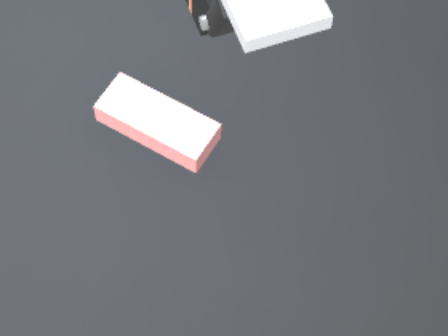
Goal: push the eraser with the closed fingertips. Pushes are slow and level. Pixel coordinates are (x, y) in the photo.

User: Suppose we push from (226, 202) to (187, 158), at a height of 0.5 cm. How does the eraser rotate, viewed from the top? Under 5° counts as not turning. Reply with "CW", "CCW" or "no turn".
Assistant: no turn
